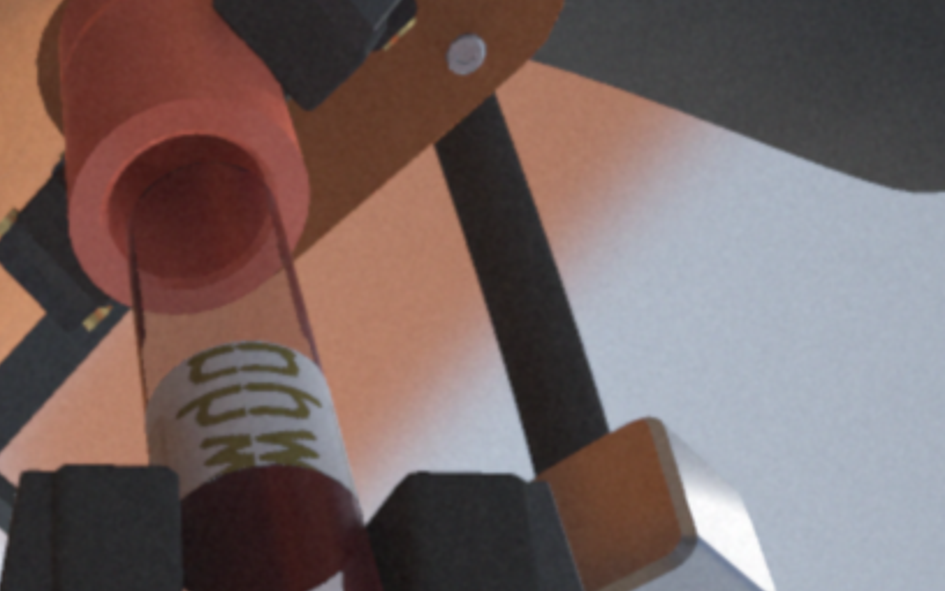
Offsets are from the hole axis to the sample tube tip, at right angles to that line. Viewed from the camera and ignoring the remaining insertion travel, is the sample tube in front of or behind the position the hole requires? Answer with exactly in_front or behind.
in_front
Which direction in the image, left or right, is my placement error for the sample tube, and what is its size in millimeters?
Right, 1.0 mm
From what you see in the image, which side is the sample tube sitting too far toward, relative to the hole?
The right
